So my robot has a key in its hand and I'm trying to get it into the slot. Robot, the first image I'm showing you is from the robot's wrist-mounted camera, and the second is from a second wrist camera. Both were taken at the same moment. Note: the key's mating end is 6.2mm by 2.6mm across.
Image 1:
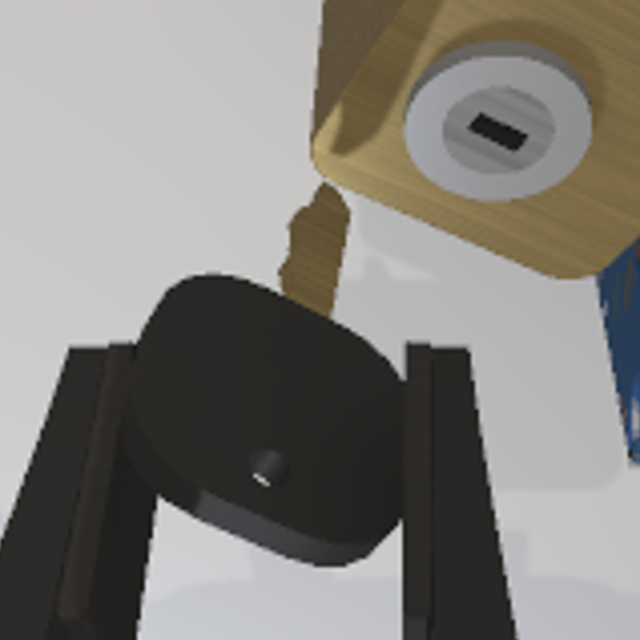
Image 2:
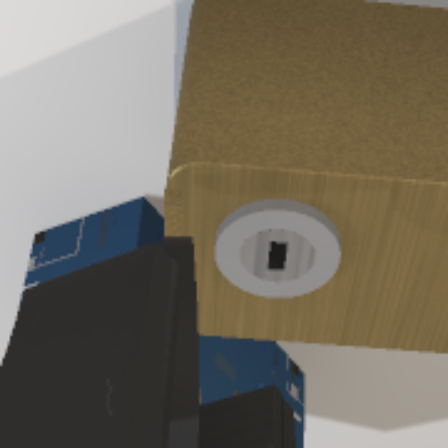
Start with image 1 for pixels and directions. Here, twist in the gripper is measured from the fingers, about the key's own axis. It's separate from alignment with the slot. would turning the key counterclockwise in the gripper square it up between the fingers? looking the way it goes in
yes
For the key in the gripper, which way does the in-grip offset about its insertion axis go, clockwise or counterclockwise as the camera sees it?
clockwise
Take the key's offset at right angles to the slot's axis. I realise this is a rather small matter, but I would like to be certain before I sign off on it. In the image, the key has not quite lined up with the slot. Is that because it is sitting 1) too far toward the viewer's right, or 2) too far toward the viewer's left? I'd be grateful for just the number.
2
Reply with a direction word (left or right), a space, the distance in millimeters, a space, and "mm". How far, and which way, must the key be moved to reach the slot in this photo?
right 19.1 mm
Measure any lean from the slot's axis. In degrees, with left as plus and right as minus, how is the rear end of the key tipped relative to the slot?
+4°
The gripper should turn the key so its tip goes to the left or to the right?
So the tip goes to the left.
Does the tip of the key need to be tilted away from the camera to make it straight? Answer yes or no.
no
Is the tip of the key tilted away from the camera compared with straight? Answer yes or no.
yes
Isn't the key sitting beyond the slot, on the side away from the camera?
Yes
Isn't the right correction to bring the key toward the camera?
Yes
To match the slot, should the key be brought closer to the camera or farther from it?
Closer
